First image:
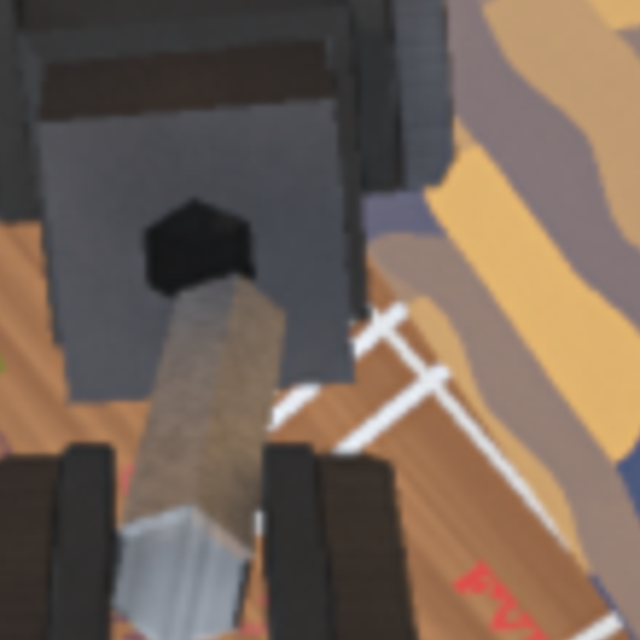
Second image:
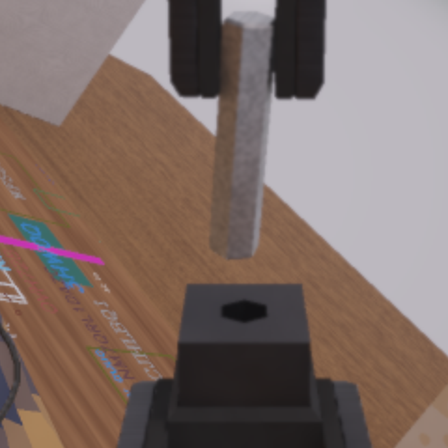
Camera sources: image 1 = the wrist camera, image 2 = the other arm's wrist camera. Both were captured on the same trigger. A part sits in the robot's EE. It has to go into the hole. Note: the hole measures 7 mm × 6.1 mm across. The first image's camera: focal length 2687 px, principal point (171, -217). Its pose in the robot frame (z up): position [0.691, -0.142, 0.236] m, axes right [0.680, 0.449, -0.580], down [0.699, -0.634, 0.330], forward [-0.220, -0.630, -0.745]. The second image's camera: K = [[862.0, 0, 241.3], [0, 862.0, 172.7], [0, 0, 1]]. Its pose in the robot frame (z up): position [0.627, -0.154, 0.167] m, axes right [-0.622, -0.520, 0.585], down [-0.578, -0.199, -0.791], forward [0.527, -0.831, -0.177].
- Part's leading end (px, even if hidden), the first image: (227, 331)
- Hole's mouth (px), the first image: (198, 255)
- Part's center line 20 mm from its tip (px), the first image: (198, 479)
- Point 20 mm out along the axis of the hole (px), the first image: (201, 435)
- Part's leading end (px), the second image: (233, 249)
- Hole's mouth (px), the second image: (244, 311)
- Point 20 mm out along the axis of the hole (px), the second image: (244, 166)
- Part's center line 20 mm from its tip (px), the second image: (244, 105)
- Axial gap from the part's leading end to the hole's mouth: 8.7 mm
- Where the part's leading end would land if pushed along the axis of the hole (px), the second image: (233, 309)
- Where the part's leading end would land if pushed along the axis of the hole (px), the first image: (224, 258)

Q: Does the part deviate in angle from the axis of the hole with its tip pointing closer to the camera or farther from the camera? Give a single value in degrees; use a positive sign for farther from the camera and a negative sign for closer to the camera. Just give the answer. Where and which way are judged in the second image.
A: +8

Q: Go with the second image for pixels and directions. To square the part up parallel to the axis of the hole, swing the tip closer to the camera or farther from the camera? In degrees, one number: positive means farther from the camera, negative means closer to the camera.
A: -8

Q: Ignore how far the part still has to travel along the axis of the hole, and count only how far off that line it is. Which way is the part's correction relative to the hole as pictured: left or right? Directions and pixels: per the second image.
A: Right

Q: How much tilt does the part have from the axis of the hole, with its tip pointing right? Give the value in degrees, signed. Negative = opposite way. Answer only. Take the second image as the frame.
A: -4

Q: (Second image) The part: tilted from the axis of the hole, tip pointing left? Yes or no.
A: Yes

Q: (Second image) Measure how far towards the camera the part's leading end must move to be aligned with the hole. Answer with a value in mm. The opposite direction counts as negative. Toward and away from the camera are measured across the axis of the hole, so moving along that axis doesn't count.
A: +0.4

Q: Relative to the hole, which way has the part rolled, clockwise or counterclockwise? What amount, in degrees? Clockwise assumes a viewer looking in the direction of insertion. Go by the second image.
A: 15 deg clockwise

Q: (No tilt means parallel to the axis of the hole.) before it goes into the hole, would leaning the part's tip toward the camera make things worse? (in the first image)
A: no
